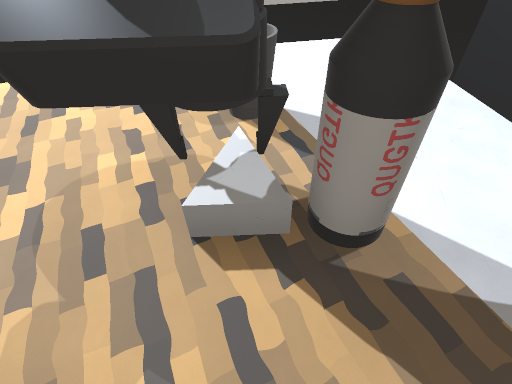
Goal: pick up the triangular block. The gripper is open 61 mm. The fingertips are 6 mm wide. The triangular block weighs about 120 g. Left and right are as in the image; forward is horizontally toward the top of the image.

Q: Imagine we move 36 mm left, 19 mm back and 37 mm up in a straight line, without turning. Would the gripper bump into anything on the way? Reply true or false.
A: true
